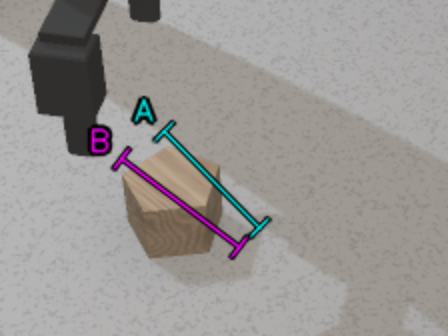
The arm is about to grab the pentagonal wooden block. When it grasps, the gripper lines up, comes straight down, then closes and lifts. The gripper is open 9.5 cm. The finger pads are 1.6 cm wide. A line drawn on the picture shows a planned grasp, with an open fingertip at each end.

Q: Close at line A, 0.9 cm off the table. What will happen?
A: A finger catches its edge, and pushes it aside.
